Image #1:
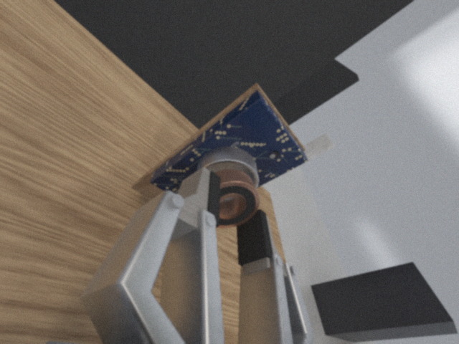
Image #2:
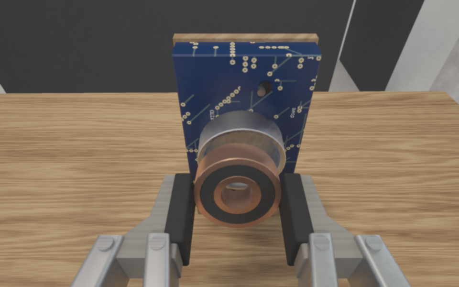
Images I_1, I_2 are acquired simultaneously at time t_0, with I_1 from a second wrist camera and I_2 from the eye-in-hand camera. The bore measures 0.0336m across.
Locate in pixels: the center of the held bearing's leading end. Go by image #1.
[225, 193]
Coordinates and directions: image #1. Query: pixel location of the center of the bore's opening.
[227, 183]
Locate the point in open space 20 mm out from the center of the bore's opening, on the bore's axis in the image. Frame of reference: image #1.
[227, 211]
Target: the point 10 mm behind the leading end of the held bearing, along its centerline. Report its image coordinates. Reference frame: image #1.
[229, 205]
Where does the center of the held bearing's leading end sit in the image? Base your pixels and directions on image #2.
[236, 178]
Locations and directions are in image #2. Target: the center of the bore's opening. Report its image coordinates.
[241, 162]
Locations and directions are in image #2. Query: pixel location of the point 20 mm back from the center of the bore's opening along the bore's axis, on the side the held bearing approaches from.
[243, 201]
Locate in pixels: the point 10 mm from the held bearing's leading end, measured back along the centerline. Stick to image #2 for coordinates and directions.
[237, 194]
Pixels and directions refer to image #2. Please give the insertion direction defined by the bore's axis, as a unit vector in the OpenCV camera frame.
[0.00, -0.68, 0.73]
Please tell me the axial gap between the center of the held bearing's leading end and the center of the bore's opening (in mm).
9 mm
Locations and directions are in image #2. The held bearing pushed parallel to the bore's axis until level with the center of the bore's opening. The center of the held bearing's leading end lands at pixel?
[236, 162]
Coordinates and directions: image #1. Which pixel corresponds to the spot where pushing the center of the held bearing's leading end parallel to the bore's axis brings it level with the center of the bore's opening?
[225, 181]
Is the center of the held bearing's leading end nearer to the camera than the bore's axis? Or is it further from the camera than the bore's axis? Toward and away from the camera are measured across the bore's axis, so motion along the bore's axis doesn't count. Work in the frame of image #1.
Nearer
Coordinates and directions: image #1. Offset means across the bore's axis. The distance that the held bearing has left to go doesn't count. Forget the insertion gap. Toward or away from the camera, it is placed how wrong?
Too much toward the camera
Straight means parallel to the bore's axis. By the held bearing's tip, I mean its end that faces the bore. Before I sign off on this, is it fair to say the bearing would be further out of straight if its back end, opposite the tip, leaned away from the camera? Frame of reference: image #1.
No
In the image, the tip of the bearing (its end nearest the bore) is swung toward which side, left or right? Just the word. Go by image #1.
left
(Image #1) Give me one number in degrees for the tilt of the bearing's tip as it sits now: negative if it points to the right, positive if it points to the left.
+11°
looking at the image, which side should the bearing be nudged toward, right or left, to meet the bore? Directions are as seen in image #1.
right
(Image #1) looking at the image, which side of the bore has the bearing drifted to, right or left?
left
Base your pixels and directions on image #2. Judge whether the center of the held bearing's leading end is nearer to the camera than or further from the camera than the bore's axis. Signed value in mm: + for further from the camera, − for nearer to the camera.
-1
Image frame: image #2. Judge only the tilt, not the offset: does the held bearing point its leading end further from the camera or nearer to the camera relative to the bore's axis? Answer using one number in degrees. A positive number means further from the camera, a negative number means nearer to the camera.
14
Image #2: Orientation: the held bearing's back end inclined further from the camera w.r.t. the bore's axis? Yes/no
No
